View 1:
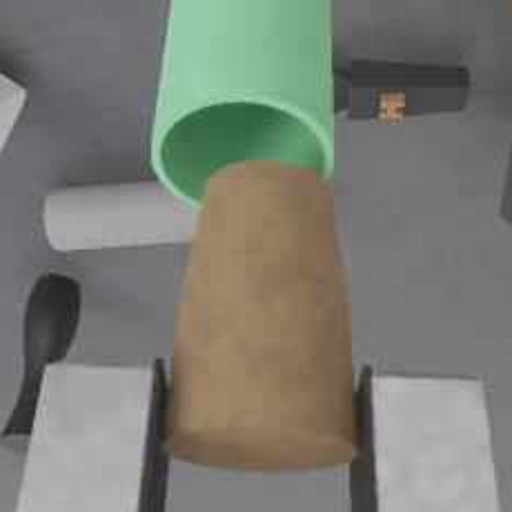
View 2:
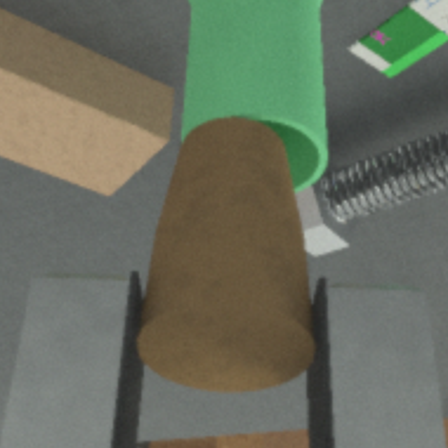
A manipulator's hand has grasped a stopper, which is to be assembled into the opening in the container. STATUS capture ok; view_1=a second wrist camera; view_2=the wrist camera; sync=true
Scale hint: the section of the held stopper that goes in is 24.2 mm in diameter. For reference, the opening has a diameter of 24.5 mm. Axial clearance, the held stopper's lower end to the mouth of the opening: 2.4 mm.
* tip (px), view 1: [267, 194]
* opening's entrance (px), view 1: [242, 161]
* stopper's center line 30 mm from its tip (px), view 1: [261, 384]
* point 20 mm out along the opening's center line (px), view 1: [236, 273]
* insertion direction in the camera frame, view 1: [0.04, -0.83, 0.56]
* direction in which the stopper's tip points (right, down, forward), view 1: [0.04, -0.90, 0.43]
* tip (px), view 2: [232, 156]
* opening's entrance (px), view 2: [253, 160]
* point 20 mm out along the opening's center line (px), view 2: [251, 256]
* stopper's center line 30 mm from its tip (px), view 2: [227, 297]
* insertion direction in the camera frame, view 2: [0.04, -0.83, 0.55]
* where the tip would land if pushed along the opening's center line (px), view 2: [232, 145]
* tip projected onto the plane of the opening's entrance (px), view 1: [267, 182]
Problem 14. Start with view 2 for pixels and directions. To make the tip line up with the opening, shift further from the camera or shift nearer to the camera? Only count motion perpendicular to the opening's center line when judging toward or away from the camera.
further
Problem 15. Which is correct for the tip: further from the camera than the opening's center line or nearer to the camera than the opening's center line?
nearer
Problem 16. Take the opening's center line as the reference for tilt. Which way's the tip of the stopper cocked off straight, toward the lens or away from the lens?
Away
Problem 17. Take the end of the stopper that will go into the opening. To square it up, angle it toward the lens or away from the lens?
Toward the lens
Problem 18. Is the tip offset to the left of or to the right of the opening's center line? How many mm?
left, 4 mm
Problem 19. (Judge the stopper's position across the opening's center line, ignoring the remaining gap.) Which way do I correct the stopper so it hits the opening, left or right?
right
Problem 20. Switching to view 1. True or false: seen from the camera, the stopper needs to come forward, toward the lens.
True
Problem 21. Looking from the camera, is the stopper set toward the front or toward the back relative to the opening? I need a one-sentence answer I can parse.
It is set toward the back.
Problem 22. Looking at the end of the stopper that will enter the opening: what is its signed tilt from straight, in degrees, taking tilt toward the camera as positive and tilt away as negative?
8°
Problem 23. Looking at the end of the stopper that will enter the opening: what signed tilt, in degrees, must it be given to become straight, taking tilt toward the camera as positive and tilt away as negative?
-8°
